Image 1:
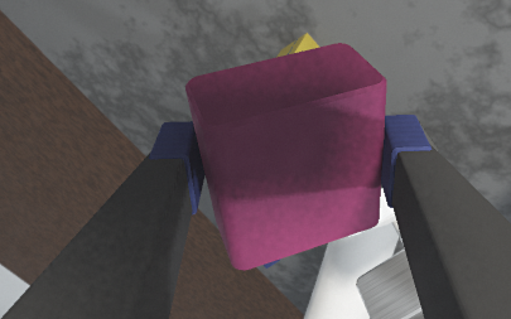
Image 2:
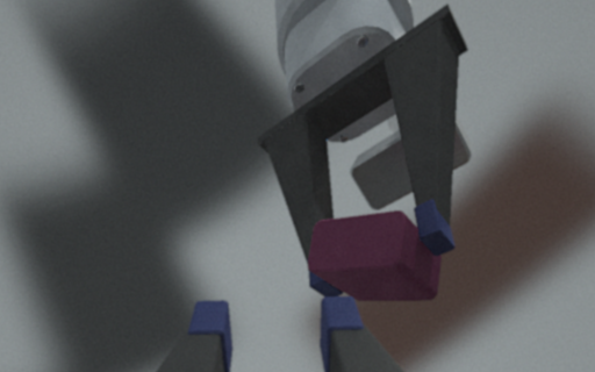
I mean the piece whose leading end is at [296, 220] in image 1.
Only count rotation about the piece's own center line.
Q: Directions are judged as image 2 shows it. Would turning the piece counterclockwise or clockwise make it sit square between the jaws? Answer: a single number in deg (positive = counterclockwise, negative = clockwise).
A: 19
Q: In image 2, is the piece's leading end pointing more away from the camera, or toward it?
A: Toward
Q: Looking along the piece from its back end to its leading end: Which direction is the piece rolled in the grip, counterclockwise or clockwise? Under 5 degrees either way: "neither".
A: Counterclockwise
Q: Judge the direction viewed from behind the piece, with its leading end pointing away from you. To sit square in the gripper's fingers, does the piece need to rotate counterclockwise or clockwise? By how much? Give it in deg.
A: Clockwise, 19 degrees
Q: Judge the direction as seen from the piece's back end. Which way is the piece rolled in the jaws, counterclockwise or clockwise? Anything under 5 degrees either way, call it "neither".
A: Counterclockwise
